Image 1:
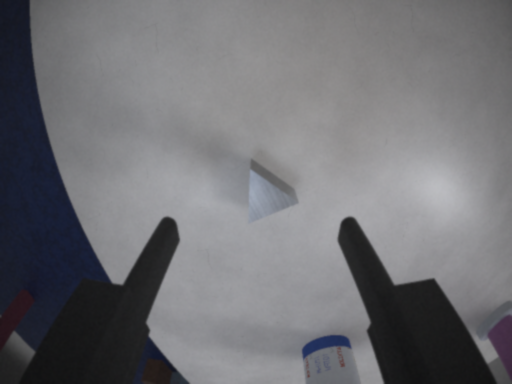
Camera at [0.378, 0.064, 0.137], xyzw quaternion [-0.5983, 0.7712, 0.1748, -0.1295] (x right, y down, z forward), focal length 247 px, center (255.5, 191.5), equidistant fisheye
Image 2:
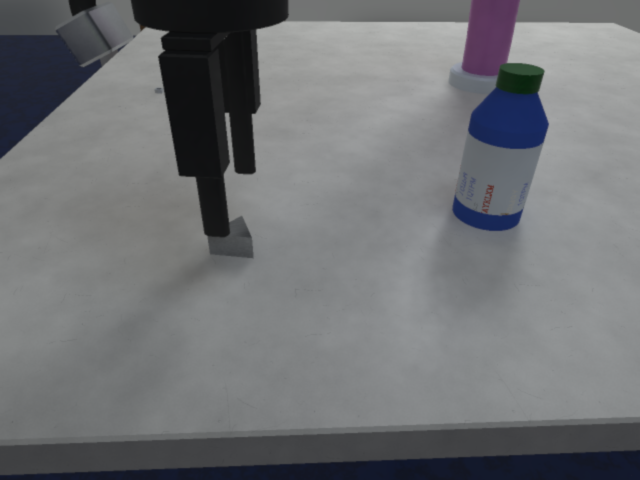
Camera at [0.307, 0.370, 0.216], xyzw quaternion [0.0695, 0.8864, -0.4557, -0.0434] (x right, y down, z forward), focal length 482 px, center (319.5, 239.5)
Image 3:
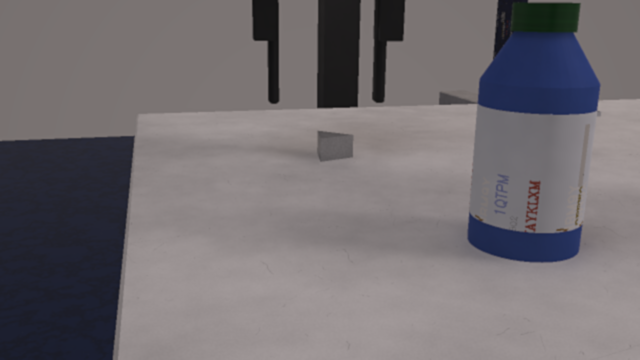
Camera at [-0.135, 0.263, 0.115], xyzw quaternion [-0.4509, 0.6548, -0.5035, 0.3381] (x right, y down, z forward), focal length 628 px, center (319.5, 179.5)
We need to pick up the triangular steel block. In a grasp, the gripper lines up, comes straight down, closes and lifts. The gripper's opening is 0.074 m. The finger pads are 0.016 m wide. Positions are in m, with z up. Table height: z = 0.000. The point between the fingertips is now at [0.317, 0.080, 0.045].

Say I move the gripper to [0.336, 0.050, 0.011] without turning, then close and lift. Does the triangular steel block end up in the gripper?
No

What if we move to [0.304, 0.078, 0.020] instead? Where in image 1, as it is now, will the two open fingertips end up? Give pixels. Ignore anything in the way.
[202, 223] and [331, 223]

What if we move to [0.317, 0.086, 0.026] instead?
[178, 212] and [316, 212]

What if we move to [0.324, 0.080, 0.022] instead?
[186, 194] and [325, 194]

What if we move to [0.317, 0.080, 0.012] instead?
[194, 198] and [322, 198]

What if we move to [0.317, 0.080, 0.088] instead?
[147, 299] and [369, 300]

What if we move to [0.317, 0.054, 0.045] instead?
[230, 220] and [386, 217]

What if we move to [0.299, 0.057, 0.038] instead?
[236, 242] and [375, 239]
